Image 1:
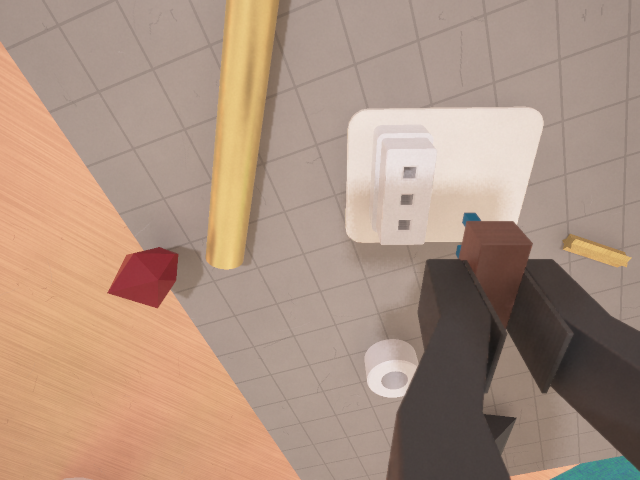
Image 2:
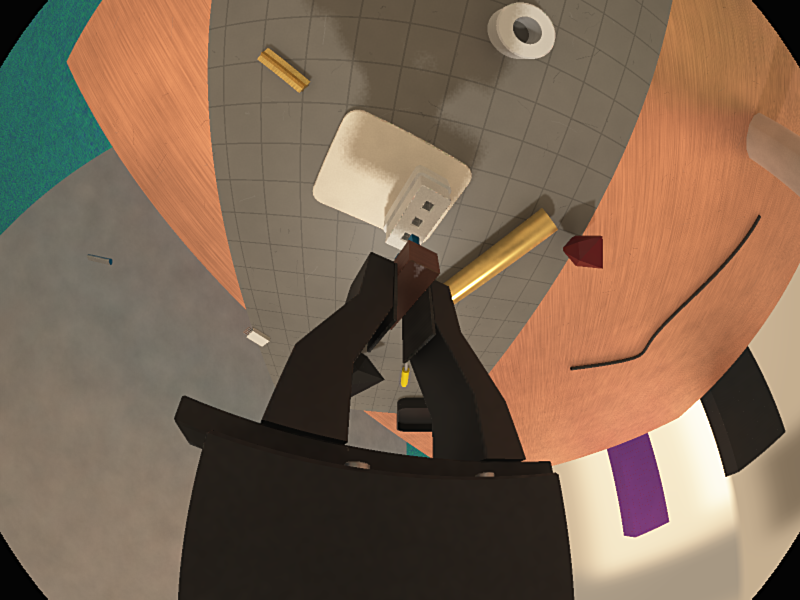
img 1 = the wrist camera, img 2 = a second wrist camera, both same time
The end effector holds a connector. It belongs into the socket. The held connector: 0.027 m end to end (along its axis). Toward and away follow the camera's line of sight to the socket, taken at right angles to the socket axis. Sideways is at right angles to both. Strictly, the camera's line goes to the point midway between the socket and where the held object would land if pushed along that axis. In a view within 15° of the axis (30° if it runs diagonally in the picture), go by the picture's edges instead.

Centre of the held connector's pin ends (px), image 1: x=461, y=249
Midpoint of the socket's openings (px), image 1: x=407, y=200
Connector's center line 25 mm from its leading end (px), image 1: x=489, y=297
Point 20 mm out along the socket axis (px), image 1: x=417, y=223
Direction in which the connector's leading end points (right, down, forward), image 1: [0.00, -0.51, 0.86]
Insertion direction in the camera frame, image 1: [0.00, -0.51, 0.86]
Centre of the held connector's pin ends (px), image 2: x=399, y=257
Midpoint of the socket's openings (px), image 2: x=417, y=222
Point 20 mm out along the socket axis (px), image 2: x=418, y=241
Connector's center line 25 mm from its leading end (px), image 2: x=399, y=295
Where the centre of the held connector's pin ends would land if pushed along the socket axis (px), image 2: x=400, y=215
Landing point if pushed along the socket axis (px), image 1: x=432, y=199
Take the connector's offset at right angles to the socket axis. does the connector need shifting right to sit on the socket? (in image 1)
no
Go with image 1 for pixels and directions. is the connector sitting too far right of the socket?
yes
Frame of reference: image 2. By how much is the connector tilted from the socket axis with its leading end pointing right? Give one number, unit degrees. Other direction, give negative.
0.0
